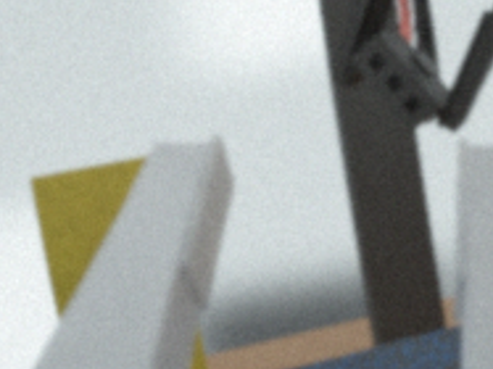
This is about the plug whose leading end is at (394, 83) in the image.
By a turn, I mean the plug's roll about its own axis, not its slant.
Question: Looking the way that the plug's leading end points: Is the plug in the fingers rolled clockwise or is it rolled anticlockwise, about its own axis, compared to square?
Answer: anticlockwise
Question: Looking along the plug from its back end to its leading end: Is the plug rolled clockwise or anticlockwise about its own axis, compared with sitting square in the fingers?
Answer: anticlockwise
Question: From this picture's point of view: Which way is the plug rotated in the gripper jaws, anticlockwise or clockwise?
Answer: clockwise
